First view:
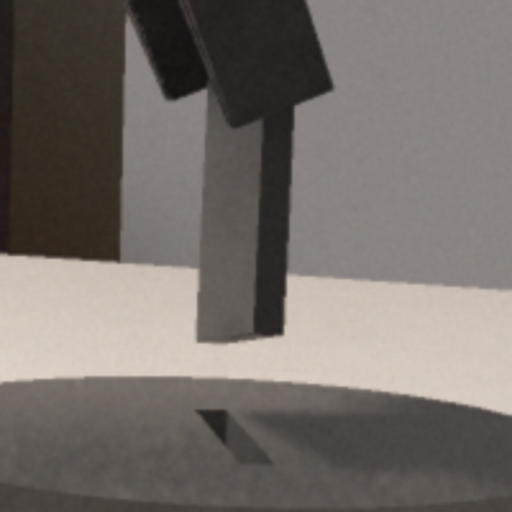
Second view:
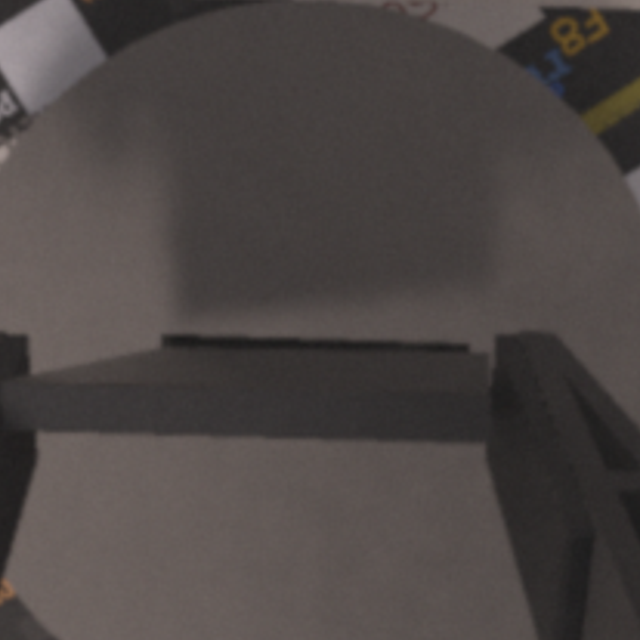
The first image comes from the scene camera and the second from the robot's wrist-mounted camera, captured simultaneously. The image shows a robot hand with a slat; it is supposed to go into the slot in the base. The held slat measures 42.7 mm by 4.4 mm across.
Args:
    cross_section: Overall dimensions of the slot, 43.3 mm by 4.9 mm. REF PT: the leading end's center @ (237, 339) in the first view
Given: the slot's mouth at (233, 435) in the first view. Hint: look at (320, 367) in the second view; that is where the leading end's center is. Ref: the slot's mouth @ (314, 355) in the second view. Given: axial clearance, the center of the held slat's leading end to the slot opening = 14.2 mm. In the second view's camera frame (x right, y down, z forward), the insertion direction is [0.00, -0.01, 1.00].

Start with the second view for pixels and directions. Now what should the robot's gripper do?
Swing the slat's back end 10° right and 3° down in the image, pivoting on its leading end. Then slide it straight in.
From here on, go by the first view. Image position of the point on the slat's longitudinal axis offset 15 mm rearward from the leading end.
(242, 237)
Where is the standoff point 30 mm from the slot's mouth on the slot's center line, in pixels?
(239, 232)
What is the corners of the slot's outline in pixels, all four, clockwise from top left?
(194, 409), (226, 410), (276, 464), (240, 464)
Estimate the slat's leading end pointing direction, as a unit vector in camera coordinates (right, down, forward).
[-0.07, 0.99, -0.09]
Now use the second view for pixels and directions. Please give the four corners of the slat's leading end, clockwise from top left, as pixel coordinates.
(159, 347), (489, 352), (489, 387), (159, 380)
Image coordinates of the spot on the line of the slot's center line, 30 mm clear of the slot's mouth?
(326, 385)
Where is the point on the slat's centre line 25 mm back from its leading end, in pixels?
(290, 382)
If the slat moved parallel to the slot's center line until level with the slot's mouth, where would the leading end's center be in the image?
(315, 354)
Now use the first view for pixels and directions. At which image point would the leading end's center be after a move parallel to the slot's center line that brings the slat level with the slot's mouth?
(234, 436)
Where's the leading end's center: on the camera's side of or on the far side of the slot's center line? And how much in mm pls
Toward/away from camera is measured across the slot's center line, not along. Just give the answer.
0 mm
